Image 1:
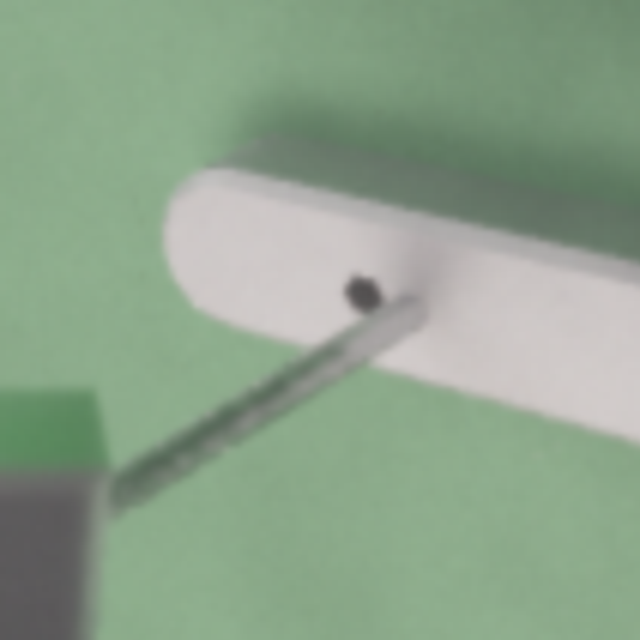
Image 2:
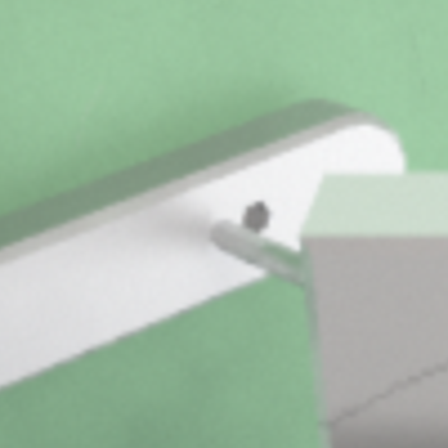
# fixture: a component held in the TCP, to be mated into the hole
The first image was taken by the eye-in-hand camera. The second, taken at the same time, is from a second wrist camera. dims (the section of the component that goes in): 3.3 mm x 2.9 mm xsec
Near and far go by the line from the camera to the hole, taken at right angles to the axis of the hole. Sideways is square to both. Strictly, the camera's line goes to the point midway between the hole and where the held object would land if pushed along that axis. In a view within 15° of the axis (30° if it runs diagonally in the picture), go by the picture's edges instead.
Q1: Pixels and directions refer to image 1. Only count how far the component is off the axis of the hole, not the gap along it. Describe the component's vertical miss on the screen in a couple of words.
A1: Too far down
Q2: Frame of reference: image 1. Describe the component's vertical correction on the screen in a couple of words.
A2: Move it up
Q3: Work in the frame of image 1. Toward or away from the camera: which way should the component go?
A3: Away from the camera
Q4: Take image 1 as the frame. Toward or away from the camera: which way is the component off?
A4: Toward the camera
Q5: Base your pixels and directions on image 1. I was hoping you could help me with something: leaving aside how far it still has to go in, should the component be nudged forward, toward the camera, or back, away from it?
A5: back
